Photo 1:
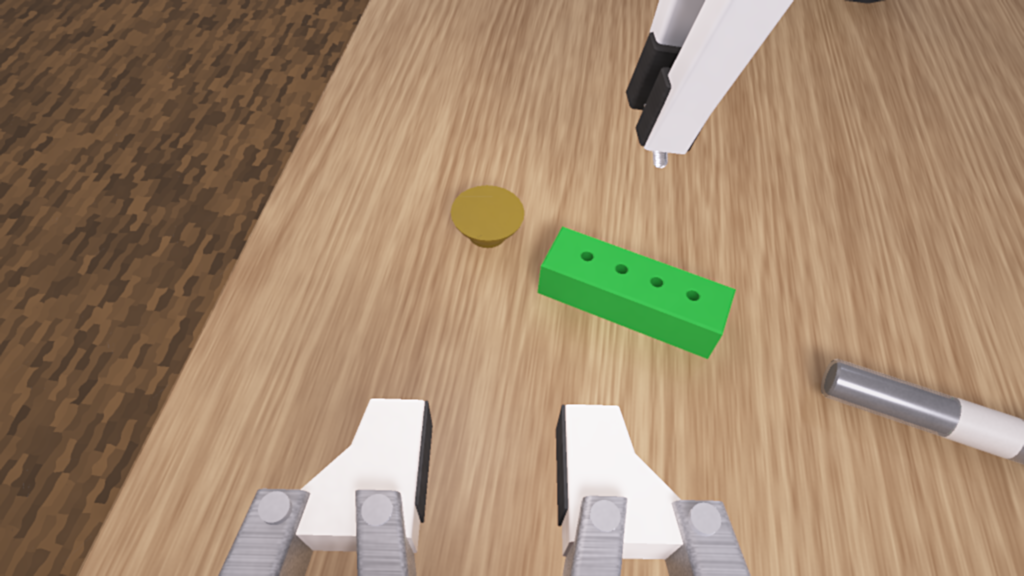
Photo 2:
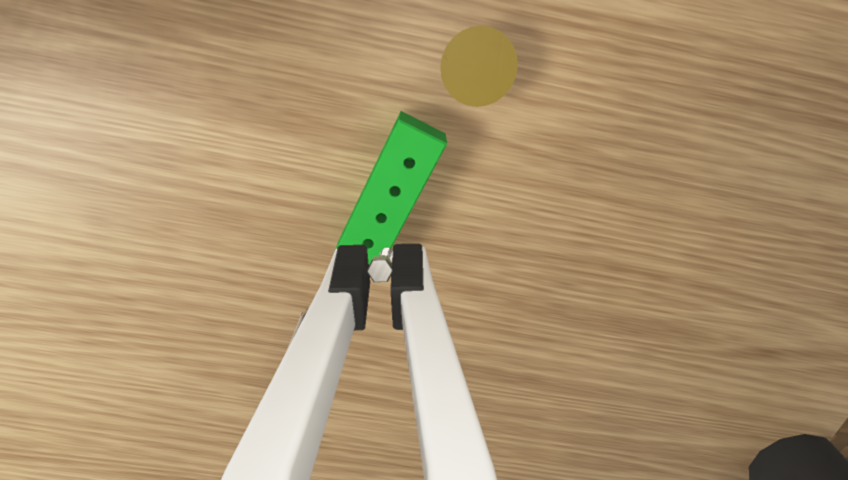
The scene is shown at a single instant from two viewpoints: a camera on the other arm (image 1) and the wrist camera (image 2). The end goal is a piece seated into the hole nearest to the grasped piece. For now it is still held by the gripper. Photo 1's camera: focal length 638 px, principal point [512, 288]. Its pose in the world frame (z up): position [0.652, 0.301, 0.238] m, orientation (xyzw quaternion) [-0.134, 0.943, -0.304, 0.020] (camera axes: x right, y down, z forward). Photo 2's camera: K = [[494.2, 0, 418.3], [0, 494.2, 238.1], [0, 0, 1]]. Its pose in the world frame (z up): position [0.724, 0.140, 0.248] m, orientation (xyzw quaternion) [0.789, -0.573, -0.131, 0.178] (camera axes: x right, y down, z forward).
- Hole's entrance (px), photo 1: [621, 268]
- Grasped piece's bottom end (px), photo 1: [660, 163]
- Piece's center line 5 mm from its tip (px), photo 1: [660, 152]
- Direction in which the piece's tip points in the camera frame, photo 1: [0.22, 0.53, 0.81]
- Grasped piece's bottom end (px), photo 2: [387, 254]
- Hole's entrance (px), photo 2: [395, 191]
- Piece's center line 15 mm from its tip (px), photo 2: [383, 263]
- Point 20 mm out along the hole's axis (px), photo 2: [393, 207]
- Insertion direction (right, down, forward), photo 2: [0.00, -0.43, 0.90]
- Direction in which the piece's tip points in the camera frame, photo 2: [0.03, -0.17, 0.98]
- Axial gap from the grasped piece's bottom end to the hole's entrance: 62 mm
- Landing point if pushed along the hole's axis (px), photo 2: [394, 196]
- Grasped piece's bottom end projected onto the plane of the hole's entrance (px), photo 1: [627, 268]
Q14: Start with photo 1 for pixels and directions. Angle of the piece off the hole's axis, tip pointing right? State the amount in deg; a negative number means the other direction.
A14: 14
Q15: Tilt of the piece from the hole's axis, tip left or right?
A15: Right
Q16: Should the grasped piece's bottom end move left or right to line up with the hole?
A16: Left
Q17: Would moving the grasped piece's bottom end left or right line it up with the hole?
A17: Left
